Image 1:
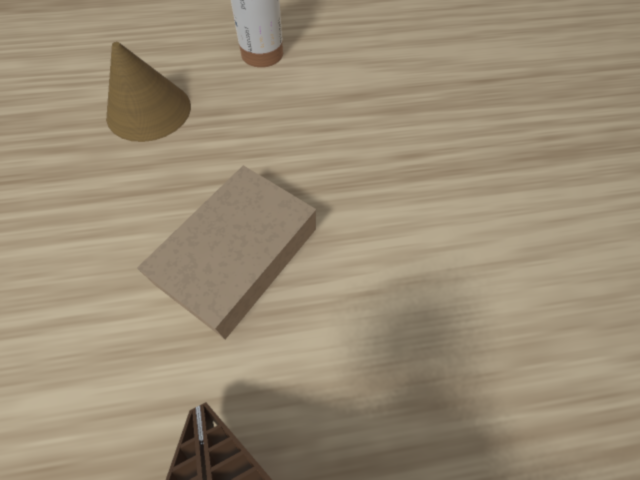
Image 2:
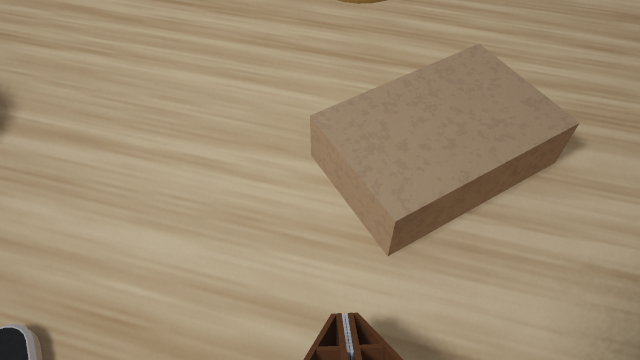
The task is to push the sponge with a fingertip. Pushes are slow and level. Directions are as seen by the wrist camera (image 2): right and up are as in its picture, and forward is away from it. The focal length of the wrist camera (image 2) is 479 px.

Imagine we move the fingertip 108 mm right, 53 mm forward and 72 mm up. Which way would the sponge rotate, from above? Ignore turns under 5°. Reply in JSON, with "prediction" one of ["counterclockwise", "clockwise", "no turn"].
{"prediction": "no turn"}

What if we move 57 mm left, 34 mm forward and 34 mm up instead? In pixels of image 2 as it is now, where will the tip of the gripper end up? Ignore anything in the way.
(200, 221)

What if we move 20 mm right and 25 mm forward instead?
(392, 310)

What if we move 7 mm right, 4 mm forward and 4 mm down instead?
(363, 339)
